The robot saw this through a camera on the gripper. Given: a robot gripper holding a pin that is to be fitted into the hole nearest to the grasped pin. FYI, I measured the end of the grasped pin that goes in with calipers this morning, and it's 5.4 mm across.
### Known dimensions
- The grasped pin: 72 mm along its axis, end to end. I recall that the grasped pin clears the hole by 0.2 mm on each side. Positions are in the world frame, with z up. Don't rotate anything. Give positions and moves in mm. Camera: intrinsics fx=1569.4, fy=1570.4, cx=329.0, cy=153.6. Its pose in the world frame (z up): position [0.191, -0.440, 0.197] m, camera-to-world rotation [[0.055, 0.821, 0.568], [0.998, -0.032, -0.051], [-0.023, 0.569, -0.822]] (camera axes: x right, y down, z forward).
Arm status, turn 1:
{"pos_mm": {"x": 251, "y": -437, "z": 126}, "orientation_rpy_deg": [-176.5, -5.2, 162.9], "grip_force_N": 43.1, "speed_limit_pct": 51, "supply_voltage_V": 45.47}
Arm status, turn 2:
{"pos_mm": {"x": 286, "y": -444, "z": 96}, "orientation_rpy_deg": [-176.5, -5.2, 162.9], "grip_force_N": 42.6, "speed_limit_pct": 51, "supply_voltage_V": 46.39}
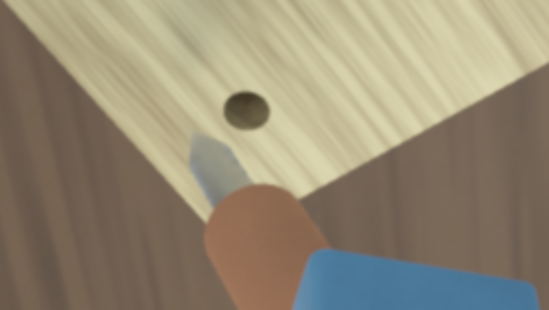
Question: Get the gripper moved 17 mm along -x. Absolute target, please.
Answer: {"x": 269, "y": -444, "z": 96}
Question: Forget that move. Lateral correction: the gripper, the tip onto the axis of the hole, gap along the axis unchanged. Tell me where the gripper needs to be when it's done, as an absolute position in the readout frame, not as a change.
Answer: {"x": 288, "y": -438, "z": 96}
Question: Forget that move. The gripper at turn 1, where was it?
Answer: {"x": 251, "y": -437, "z": 126}
